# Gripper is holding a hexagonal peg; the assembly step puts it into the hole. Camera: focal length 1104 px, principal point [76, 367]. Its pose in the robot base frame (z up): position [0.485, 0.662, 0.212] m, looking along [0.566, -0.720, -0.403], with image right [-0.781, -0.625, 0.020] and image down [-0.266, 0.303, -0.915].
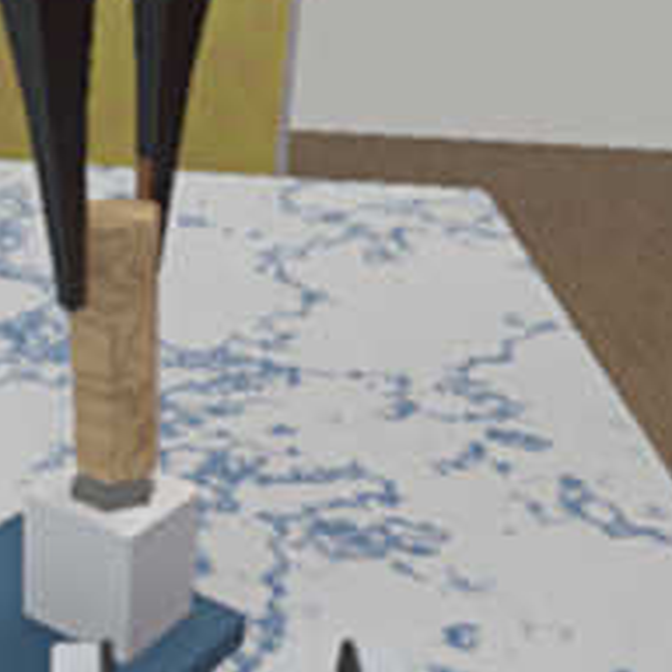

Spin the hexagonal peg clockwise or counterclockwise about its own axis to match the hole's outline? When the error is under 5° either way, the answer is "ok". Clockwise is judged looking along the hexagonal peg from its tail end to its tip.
ok
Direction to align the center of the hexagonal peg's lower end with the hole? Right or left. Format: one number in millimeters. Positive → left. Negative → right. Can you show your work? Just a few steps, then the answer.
Tip at [118, 462], hole at [112, 488]
Gap along the axis ≈ 5.3 mm
Pushed straight in, it lands at [117, 478]
Its miss has a component of 4.8 px right
Scale that way ≈ 3.46 px/mm
Offset = 4.8 / 3.46 = 1.4 mm
=> 1.4
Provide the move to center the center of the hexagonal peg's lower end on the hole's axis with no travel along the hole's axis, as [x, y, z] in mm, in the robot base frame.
[-2.3, 5.6, 0.0]
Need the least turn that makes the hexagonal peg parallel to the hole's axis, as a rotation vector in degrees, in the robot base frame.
[4, -1, 0]
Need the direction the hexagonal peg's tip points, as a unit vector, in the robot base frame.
[-0.02, -0.06, -1.00]
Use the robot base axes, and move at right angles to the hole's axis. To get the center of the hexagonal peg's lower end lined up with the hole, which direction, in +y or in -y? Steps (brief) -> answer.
Move right ≈ -1.4 mm, along [-0.81, -0.58, 0.00]
Move away from the camera ≈ -5.9 mm, along [0.58, -0.81, 0.00]
y: -1.4 × -0.58 + -5.9 × -0.81 = 5.6 mm
=> +y
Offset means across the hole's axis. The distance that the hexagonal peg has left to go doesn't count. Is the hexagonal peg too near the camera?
No
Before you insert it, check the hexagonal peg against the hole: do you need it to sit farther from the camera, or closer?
Closer
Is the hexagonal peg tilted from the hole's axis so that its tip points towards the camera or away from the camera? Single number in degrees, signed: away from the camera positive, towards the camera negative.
2
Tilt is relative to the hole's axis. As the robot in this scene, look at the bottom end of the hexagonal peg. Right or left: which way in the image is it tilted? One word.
right
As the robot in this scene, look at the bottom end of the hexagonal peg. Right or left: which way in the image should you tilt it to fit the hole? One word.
left
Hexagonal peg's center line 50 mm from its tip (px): [114, 302]
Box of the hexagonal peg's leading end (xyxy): [79, 442, 156, 483]
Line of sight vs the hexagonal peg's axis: 59°
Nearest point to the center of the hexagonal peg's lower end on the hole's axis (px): [113, 472]
